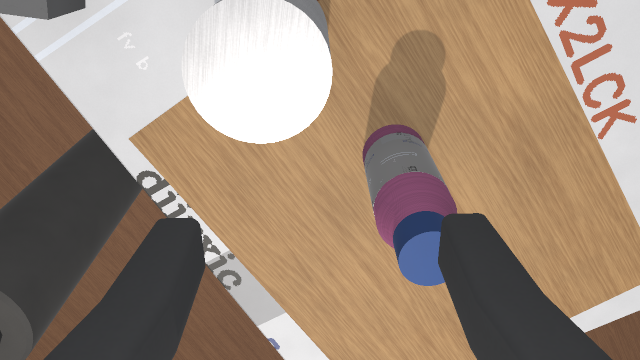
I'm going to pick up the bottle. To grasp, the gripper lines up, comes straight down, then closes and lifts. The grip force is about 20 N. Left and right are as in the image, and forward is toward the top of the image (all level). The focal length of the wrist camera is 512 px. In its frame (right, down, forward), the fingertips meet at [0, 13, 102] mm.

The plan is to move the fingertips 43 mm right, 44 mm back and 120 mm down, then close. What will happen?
The fingers miss it, and close on air.

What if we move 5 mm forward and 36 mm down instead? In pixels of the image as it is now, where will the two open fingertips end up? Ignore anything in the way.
[229, 153] and [410, 150]

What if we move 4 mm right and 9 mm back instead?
[225, 283] and [452, 280]
